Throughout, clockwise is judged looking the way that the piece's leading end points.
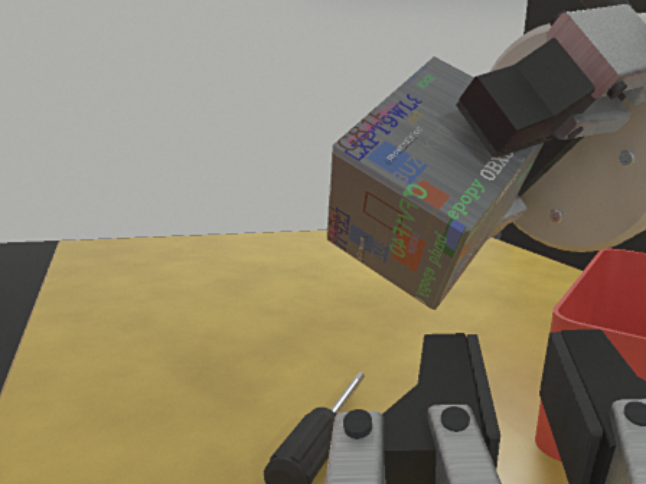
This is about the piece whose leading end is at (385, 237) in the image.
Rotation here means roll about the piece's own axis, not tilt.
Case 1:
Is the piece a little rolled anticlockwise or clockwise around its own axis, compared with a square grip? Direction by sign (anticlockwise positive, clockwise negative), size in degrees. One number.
-15
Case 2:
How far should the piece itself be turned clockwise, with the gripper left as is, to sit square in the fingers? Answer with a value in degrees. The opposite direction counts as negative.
-15
